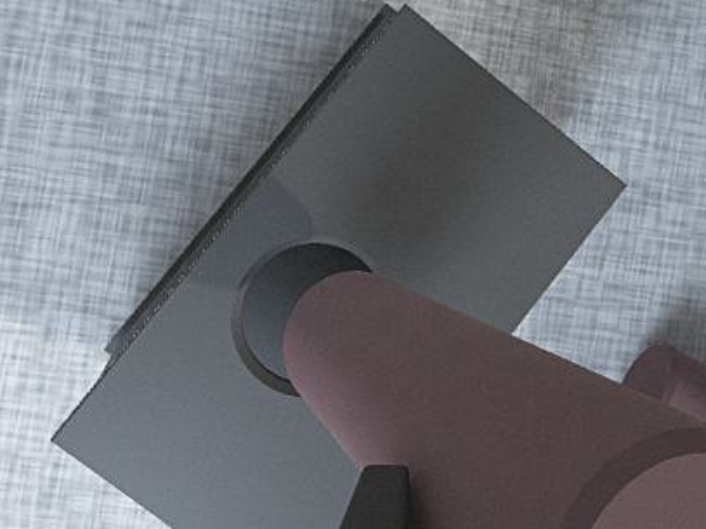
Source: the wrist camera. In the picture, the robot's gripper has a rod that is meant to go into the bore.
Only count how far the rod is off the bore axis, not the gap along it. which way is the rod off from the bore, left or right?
right
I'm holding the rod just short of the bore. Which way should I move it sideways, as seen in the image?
Left.
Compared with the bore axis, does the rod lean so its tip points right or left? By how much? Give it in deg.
12° left
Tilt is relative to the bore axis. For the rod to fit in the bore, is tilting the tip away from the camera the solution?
No
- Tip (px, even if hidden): [350, 340]
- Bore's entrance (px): [313, 317]
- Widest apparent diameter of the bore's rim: 148 px
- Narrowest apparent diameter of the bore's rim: 141 px
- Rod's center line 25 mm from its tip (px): [381, 364]
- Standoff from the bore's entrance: 19.4 mm
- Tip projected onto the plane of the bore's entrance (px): [346, 311]
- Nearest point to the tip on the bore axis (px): [313, 347]
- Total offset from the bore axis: 7.6 mm
